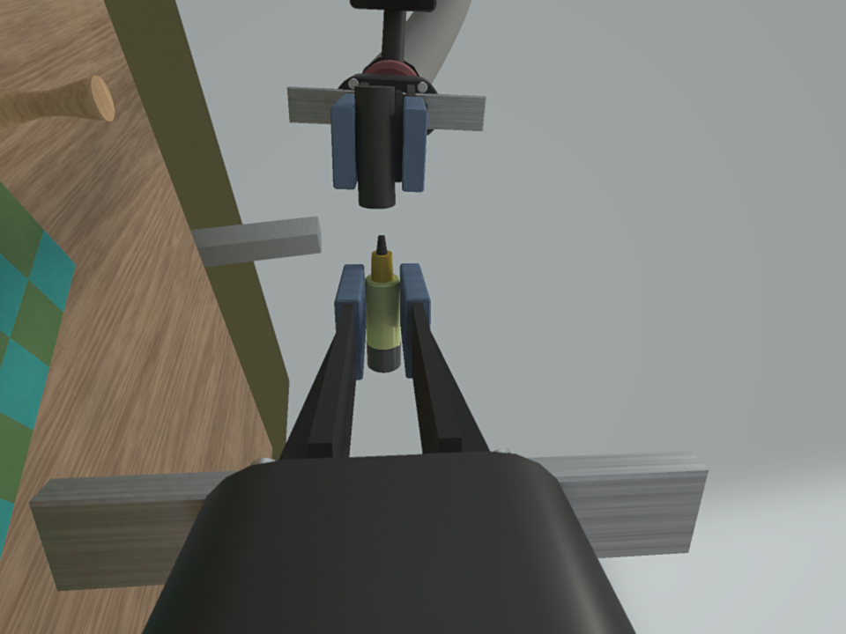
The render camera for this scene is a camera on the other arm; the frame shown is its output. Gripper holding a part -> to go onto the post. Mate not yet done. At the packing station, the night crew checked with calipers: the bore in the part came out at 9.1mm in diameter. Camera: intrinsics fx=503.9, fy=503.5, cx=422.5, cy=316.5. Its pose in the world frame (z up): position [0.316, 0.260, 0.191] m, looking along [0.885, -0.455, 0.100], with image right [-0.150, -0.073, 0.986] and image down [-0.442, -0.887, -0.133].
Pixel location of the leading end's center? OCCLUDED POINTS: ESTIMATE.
(377, 204)
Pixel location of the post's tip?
(381, 236)
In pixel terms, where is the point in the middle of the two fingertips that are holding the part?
(378, 151)
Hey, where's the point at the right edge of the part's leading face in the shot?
(395, 204)
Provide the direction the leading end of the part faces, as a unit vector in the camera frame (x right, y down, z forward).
[-0.02, 0.89, 0.45]
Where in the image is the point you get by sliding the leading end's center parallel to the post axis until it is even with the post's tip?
(377, 234)
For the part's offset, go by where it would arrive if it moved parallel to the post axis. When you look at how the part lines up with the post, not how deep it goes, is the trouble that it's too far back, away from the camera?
Yes
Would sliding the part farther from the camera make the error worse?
Yes
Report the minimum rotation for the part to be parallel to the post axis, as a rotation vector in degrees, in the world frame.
[0, 0, 1]
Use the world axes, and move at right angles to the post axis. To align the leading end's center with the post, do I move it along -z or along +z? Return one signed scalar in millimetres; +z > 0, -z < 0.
1.1
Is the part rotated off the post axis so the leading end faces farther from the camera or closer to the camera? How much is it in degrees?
1° closer
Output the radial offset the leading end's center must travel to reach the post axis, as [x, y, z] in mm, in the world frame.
[-1.7, -0.1, 1.1]
